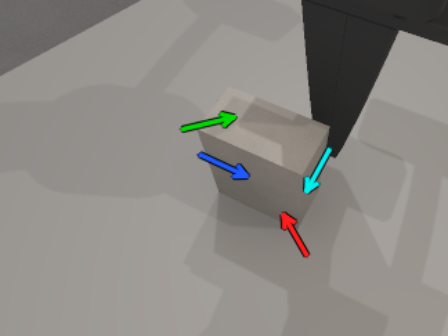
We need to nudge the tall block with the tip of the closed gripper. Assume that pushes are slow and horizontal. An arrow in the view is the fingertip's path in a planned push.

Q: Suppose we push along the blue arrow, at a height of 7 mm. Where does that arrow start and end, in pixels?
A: From (200, 154) to (246, 176)

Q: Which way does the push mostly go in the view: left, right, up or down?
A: right

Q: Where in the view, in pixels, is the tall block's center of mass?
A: (266, 164)

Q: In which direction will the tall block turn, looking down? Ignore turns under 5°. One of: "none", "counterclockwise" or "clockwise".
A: none
